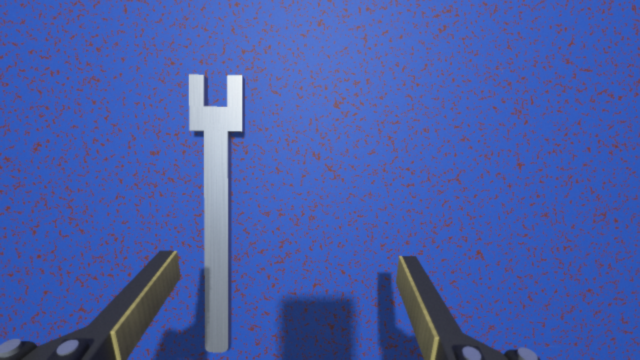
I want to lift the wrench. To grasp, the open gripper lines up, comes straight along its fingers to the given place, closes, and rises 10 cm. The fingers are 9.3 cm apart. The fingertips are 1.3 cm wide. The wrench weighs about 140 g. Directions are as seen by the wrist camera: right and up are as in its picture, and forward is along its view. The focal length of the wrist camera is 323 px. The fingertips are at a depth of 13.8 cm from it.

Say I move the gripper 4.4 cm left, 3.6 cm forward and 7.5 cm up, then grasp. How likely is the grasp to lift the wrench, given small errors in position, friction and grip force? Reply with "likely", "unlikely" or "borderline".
unlikely

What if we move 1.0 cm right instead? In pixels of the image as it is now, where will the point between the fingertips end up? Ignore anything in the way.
(312, 266)
